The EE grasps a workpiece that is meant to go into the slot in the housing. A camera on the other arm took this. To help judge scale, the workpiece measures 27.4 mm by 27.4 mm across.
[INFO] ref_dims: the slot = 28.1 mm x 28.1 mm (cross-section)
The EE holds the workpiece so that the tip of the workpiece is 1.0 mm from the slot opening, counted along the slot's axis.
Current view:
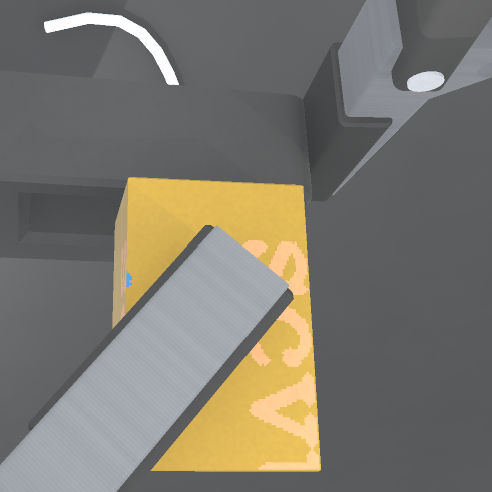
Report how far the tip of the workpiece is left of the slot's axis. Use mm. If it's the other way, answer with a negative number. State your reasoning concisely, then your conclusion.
Tip at [199, 205], slot at [102, 224]
Gap along the axis ≈ 1.0 mm
Pushed straight in, it lands at [199, 199]
Its miss has a component of 97.1 px right
Scale that way ≈ 5.43 px/mm
Offset = 97.1 / 5.43 = 17.9 mm
Answer: -17.9
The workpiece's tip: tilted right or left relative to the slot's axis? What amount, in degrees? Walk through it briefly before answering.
Tip at [199, 205]
30 mm back along its center line: [202, 385]
If it were straight, that would be at [205, 385]
The difference has a component of 2.3 px left
At about 6.29 px/mm, that's 2.3 / 6.29 = 0.4 mm
Its tail end leans asin(0.4 / 30) = 1° that way, so its tip points right
Answer: right, 1°
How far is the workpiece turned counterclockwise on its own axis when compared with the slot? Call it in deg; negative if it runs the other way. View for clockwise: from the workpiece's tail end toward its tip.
+3
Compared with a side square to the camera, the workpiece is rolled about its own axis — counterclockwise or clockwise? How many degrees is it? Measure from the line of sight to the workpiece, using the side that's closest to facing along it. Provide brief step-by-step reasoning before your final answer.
Across its tip, its midline runs from [121, 202] to [276, 209]
Square to the camera, that would run from [121, 206] to [279, 204]
So it's rolled about 11° clockwise
Answer: clockwise, 11°
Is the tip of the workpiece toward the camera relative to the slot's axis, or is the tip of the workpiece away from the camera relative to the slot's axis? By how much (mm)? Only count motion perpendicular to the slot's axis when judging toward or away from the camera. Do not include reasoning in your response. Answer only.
toward, 14.5 mm
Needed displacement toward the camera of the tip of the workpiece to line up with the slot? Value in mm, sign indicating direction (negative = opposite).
-14.5
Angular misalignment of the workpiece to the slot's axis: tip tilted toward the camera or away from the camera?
toward
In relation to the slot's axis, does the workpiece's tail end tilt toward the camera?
no
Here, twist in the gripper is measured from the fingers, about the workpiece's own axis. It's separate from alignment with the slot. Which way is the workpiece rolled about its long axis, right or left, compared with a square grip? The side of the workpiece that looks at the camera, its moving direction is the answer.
right
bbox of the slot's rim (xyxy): [28, 197, 189, 246]
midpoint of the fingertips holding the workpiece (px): [236, 292]
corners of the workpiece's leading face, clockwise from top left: [128, 176], [302, 184], [255, 228], [115, 222]
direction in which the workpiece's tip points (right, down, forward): [0.01, -0.95, 0.30]
